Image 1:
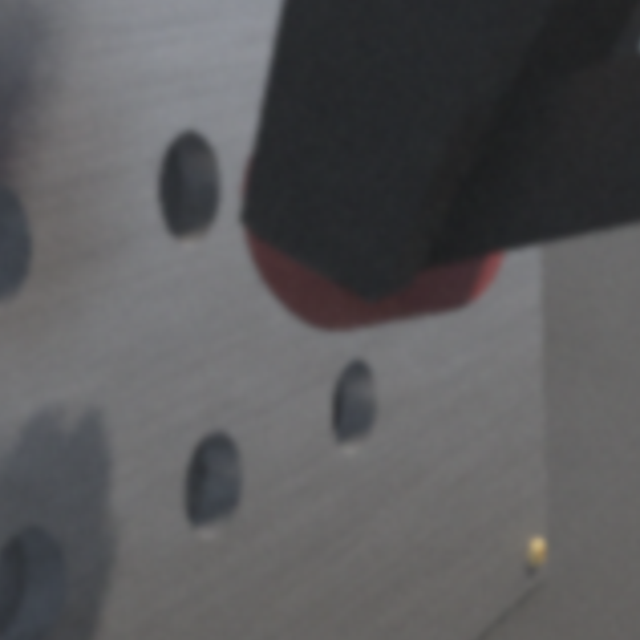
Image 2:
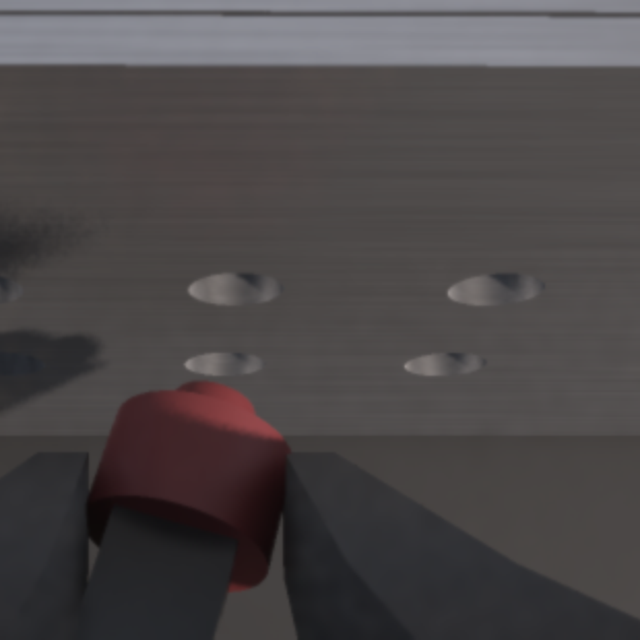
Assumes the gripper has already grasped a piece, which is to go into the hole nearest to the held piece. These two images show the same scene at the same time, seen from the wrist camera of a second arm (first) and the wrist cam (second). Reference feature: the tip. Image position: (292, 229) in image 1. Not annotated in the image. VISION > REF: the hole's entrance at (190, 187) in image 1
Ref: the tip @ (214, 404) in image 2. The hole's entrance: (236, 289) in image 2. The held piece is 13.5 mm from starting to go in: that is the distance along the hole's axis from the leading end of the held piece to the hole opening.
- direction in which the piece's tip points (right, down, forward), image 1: [-0.64, 0.09, 0.77]
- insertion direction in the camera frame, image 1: [-0.85, -0.08, 0.51]
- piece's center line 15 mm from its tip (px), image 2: (182, 515)
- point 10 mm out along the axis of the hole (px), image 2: (237, 367)
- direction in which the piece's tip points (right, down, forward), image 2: [0.27, -0.72, 0.64]
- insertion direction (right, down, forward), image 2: [0.00, -0.90, 0.44]
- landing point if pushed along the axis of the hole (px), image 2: (213, 298)
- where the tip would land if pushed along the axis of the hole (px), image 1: (178, 225)

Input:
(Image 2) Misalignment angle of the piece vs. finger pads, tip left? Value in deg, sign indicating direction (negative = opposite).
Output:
-16

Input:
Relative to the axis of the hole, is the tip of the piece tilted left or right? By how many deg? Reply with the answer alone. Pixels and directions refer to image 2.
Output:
15 deg right

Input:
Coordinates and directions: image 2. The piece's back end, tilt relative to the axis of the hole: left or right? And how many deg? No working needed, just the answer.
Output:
15 deg left

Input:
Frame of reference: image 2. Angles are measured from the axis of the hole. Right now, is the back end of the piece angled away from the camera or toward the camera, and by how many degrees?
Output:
Toward the camera, 16 degrees

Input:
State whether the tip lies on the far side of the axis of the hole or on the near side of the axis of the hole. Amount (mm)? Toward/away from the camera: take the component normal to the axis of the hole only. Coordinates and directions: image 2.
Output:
3.3 mm to the far side

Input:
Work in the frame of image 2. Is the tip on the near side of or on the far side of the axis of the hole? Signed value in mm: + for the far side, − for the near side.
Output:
3.3
